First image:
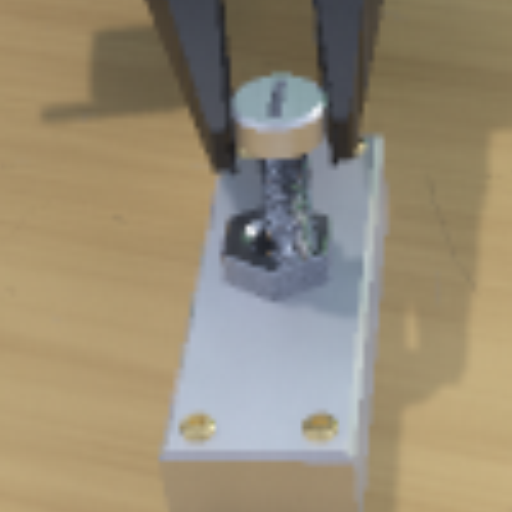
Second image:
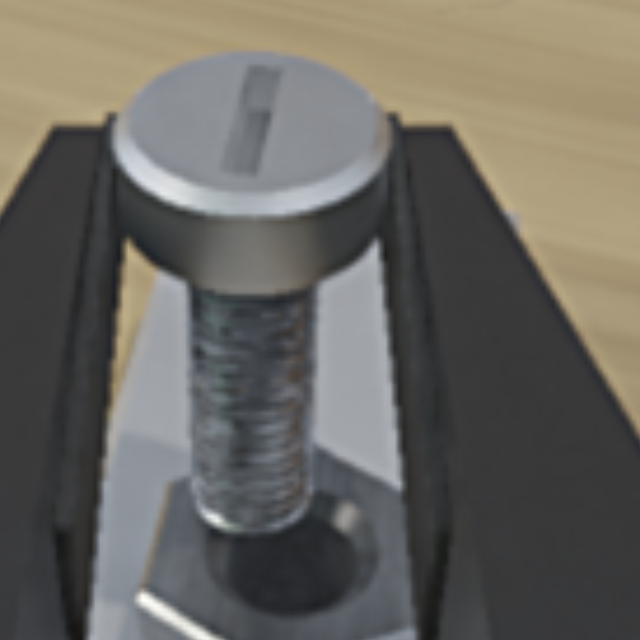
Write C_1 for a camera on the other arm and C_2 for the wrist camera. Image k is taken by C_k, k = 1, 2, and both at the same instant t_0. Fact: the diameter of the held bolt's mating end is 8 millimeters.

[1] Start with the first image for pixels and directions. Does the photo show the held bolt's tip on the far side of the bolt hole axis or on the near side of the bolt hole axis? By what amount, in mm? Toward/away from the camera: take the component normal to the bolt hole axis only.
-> near side, 5.0 mm

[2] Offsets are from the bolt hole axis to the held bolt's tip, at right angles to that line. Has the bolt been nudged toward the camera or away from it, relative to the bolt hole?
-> Toward it

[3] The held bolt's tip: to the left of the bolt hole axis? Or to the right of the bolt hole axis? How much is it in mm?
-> right, 2.5 mm

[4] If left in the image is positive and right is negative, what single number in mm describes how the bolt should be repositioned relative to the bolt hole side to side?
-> +2.5 mm
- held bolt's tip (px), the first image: [292, 250]
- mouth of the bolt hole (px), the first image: [276, 235]
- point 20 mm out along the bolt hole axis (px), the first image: [265, 137]
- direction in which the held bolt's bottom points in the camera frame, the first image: [0.05, 0.74, 0.67]
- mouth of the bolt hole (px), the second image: [291, 550]
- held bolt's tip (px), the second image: [252, 492]
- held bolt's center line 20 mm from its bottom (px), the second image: [252, 261]
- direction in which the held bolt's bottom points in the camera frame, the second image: [0.00, 0.88, 0.47]
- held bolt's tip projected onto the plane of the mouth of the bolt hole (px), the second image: [252, 493]
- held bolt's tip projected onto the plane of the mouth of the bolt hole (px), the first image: [292, 251]
